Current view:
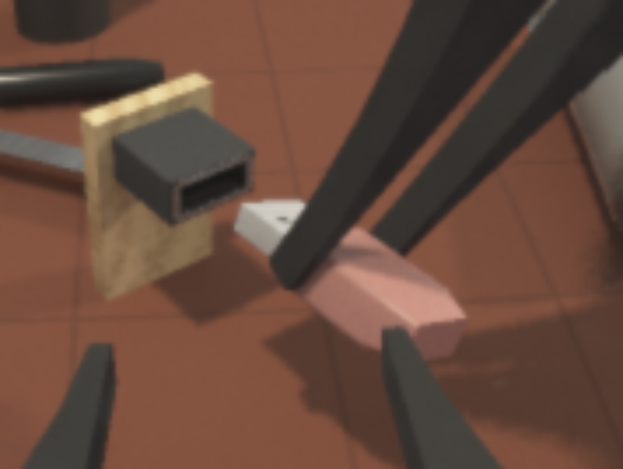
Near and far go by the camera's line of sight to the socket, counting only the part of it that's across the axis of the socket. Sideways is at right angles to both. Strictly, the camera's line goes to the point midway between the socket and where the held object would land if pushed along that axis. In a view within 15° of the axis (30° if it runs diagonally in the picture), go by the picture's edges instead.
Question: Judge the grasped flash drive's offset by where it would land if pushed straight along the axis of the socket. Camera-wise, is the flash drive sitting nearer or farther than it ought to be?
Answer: farther

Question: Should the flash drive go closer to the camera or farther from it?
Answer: Closer

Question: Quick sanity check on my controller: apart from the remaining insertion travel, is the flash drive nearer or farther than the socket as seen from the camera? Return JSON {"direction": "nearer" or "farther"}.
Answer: {"direction": "farther"}

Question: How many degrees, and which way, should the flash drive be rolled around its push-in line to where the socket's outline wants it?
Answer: 22.1° counterclockwise.

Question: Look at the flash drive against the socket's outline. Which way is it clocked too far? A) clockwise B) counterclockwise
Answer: A
